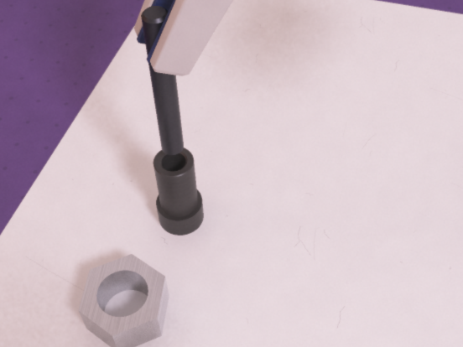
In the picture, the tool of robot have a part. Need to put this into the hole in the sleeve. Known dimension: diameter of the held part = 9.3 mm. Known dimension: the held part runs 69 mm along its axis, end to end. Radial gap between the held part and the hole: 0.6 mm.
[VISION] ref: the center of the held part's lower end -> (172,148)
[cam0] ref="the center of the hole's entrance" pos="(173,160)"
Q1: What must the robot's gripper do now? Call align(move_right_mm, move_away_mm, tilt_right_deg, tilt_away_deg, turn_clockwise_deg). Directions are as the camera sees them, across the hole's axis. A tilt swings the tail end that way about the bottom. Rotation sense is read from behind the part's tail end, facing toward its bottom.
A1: align(-0.5, -0.1, 0, 0, 0)
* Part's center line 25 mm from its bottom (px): (167,105)
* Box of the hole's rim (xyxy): [161, 151, 185, 170]
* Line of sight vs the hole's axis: 40 degrees
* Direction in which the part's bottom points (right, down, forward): [0.03, 0.64, 0.77]
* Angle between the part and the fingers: 30 degrees
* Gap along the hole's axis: 8 mm
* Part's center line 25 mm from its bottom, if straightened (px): (167,105)
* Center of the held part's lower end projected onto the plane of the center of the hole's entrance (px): (174,160)
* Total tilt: 0 degrees
